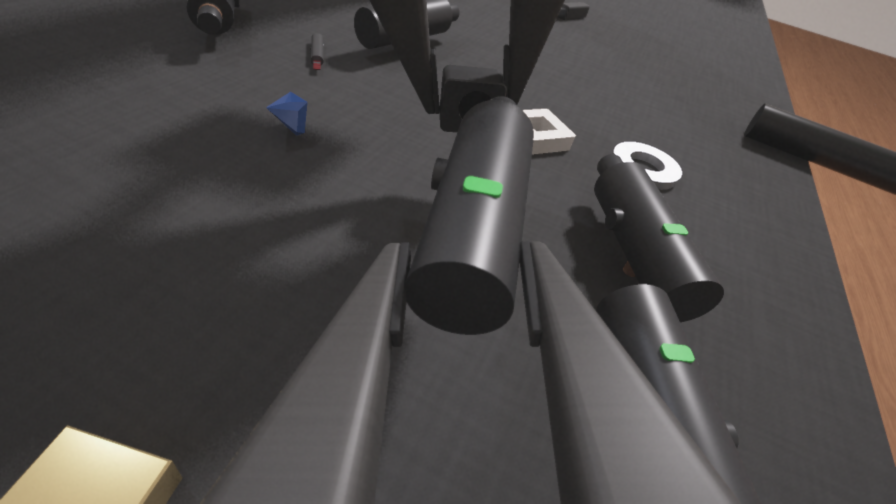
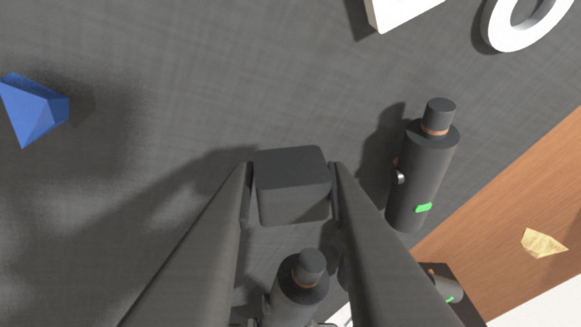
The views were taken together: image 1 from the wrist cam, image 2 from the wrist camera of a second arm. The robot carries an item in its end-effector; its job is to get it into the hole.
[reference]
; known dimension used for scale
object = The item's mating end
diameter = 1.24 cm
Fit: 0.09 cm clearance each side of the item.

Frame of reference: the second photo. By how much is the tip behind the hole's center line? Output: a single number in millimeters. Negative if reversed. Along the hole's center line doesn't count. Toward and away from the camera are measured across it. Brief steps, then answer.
The second photo: tip at (312, 260), hole at (294, 202)
The first photo: tip at (501, 112), hole at (476, 108)
Let g be the gap along the axis, d the offset away from the second photo's camera, and s the offset to the right in the second photo
s ≈ 7.6 mm
In the second photo it looks 24.1 mm out along the axis: 0.7 g - 0.71 d + 0.03 s = 24.1
In the first photo it looks 3.0 mm out along the axis: 0.37 g + 0.92 d + 0.11 s = 3.0
Solving: g = 25.9 mm, d = -8.1 mm
Answer: -8.1
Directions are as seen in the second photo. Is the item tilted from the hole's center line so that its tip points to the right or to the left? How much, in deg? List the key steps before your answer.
Tip at (312, 260)
50 mm back along its center line: (289, 306)
If it were straight, that would be at (309, 316)
The difference has a component of 21.0 px to the left
At about 1.89 px/mm, that's 21.0 / 1.89 = 11.1 mm
Its tail end leans asin(11.1 / 50) = 13° that way, so its tip points to the right
Answer: Right, 13 degrees
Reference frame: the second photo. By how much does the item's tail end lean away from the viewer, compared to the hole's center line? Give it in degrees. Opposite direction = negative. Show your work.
Tip at (312, 260)
50 mm back along its center line: (289, 306)
If it were straight, that would be at (309, 316)
The difference has a component of 7.6 px away from the viewer
At about 1.91 px/mm, that's 7.6 / 1.91 = 4.0 mm
Its tail end leans asin(4.0 / 50) = 5° that way, so its tip points toward the viewer
Answer: 5
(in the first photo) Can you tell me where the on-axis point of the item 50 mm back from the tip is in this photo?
(481, 197)
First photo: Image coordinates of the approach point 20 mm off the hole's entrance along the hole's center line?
(479, 128)
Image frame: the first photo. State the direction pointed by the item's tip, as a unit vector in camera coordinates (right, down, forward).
[0.19, -0.69, 0.70]
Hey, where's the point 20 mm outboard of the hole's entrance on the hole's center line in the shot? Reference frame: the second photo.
(295, 235)
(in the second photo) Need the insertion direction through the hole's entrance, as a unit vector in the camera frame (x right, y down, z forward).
[-0.02, -0.79, -0.62]
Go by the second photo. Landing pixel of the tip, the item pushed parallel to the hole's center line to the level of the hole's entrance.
(314, 218)
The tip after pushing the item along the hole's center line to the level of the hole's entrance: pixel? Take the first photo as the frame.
(493, 87)
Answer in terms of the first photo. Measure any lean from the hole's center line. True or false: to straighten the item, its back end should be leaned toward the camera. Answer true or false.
true
